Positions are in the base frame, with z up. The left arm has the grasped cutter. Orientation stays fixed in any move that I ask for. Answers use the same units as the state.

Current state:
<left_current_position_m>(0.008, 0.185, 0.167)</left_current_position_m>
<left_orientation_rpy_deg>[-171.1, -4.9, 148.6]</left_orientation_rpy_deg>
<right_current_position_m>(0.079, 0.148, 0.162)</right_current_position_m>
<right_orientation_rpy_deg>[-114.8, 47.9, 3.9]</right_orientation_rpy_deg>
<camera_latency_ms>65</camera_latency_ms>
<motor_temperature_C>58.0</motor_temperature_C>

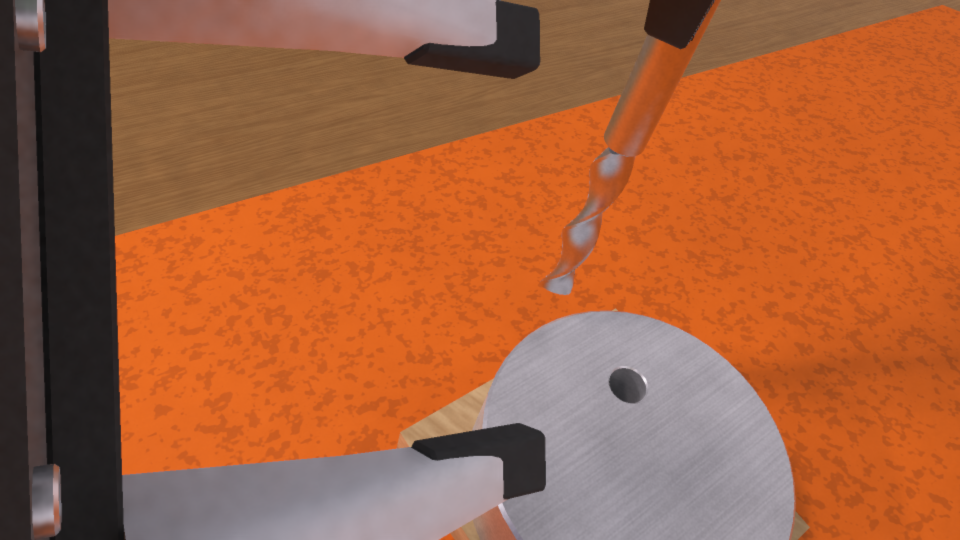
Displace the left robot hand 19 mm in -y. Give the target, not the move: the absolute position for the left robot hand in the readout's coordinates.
(0.008, 0.166, 0.167)
